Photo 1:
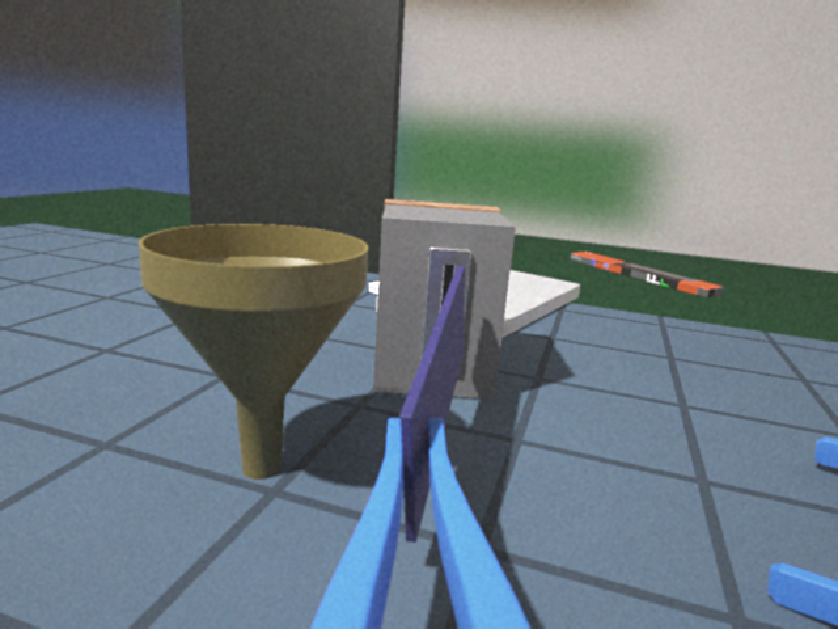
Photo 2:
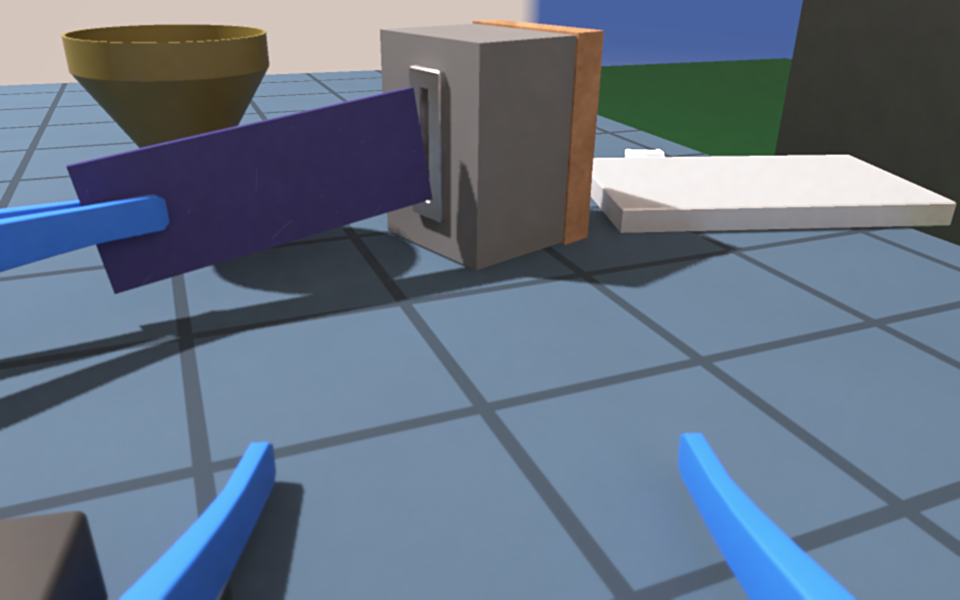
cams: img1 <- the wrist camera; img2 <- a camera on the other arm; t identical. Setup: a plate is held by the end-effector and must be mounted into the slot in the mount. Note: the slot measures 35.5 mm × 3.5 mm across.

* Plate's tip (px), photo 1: [461, 310]
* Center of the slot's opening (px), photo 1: [445, 311]
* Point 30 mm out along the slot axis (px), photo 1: [450, 338]
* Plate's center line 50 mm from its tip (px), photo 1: [439, 379]
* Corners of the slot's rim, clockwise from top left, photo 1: [444, 264], [454, 265], [446, 355], [436, 355]
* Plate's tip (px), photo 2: [421, 144]
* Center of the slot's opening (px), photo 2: [424, 146]
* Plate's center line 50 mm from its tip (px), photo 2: [262, 186]
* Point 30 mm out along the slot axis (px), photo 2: [343, 161]
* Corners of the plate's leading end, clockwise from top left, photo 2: [410, 86], [413, 87], [432, 199], [429, 197]
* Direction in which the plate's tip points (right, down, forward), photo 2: [0.85, -0.32, 0.41]
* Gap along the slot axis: 0.50 cm
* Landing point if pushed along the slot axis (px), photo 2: [434, 142]
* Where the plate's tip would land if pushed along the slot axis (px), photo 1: [459, 306]
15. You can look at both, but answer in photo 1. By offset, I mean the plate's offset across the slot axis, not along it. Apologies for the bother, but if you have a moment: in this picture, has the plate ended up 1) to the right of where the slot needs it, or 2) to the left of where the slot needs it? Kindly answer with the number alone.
1
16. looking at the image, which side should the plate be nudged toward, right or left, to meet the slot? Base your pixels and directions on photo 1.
left
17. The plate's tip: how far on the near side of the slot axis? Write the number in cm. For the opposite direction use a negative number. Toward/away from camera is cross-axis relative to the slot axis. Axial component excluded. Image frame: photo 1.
0.05
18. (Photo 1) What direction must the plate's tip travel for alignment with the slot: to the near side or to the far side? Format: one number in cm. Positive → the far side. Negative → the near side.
0.05
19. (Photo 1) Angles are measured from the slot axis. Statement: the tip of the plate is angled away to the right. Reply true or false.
true
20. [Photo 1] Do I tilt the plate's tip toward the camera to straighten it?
No.
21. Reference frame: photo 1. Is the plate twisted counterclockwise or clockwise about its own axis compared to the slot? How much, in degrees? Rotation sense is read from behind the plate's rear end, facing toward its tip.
Counterclockwise, 5°
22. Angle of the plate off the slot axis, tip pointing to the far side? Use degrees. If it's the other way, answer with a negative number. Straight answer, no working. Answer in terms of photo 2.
-13
